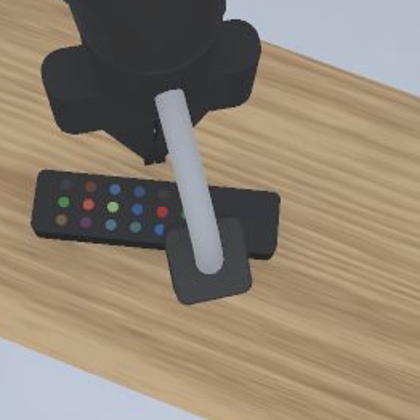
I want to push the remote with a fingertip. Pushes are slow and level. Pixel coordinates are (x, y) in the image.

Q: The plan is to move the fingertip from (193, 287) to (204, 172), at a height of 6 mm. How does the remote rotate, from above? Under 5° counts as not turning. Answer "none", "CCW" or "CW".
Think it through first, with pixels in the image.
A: In the image, it goes mostly up.
The center of mass is at (156, 215).
The push's line passes right of the center of mass.
Pushing up, right of the center of mass, turns it counterclockwise.
Answer: CCW
